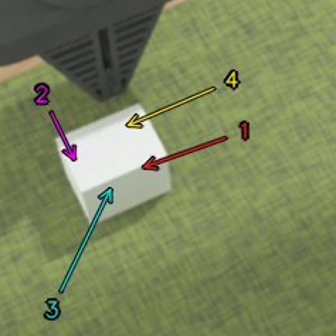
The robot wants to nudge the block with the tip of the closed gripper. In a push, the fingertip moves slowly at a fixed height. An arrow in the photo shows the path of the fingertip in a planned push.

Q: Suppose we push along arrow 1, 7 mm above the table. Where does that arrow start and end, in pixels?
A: From [225, 138] to [144, 166]

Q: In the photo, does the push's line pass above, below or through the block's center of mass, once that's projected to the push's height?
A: Through it

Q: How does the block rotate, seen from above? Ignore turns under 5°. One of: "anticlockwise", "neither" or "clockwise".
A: neither
